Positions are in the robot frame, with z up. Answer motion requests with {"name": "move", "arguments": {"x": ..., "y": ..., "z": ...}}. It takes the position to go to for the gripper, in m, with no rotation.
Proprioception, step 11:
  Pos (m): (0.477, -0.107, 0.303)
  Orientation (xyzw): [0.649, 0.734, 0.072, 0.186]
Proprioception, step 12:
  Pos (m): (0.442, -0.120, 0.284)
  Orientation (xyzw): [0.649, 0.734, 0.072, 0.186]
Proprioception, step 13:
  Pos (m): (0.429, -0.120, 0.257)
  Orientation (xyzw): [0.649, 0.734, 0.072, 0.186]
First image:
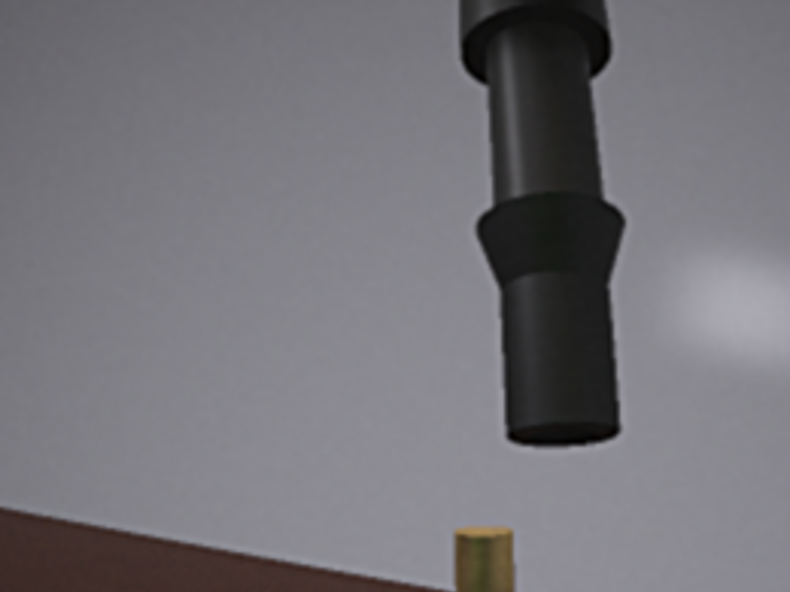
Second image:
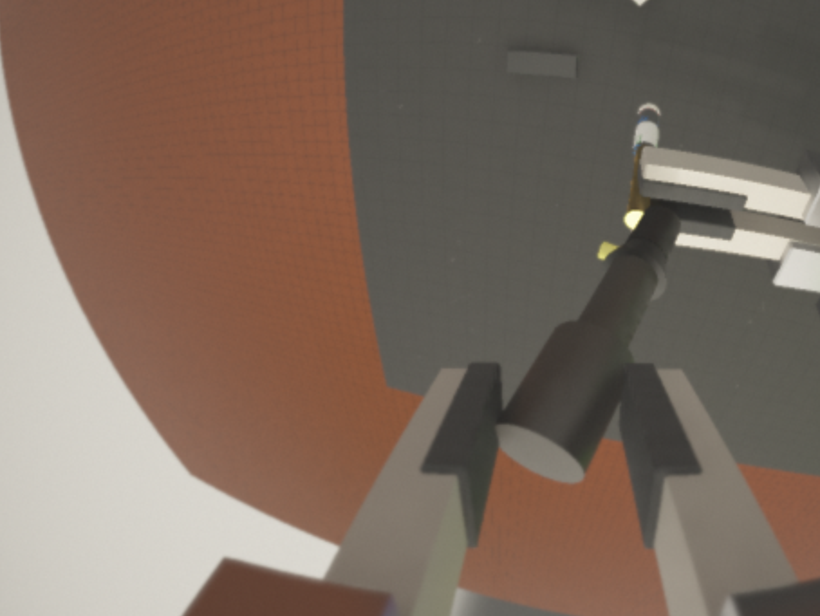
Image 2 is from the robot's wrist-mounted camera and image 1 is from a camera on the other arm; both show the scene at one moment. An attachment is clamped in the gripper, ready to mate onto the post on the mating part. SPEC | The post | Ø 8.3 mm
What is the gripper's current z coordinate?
0.257 m
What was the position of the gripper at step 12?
(0.442, -0.120, 0.284)
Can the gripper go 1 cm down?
{"name": "move", "arguments": {"x": 0.429, "y": -0.120, "z": 0.247}}
